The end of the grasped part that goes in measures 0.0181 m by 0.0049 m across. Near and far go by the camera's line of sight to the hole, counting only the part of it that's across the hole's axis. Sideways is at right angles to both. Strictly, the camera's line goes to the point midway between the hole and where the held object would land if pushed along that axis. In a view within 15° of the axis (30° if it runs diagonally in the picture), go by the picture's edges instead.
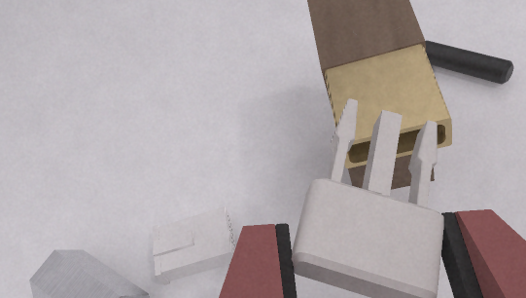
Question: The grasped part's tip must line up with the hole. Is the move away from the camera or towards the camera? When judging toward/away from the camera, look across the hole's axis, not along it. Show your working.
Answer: Tip at x=388, y=118, hole at x=395, y=144
Gap along the axis ≈ 4.5 mm
Pushed straight in, it lands at x=383, y=101
Its miss has a component of 45.3 px towards the camera
Scale that way ≈ 3.25 px/mm
Offset = 45.3 / 3.25 = 13.9 mm
So: away

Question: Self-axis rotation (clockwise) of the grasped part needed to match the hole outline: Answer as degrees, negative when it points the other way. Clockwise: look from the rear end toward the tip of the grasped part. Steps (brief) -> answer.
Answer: Across its tip, its midline runs from x=344, y=106 to x=431, y=130
Matched to the hole, that would run from x=343, y=118 to x=435, y=118
So it's rolled about 25° clockwise
So: -25

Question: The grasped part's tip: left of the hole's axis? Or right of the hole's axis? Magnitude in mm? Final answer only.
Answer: 0.0 mm

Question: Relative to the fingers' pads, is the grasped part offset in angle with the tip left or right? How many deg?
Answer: right, 18°

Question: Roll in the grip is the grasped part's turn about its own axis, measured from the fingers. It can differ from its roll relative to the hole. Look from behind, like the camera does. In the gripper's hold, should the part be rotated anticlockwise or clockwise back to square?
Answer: It should be rotated anticlockwise by 10 degrees.

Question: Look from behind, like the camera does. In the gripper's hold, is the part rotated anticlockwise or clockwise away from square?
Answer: It's rotated clockwise by 10 degrees.

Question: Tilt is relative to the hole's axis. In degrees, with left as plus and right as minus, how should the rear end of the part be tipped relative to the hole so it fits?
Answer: -19°
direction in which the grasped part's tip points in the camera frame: [0.29, -0.82, 0.48]
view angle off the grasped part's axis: 51°
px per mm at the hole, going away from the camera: 3.0
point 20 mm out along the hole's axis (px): x=419, y=226
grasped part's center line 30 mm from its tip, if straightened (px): x=430, y=263
